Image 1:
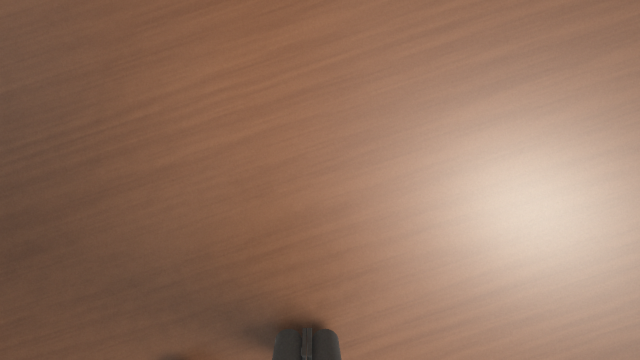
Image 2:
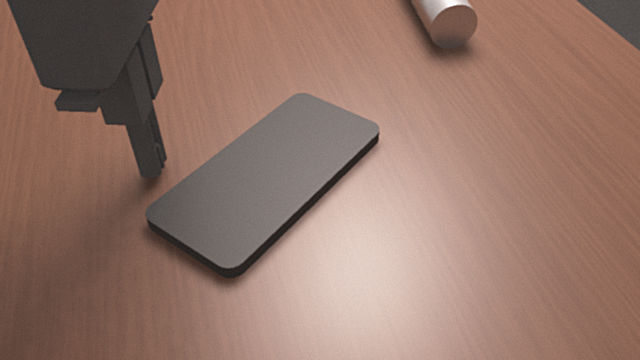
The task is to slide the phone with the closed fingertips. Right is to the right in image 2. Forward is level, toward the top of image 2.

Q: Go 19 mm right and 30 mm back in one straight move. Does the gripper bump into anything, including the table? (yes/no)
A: yes
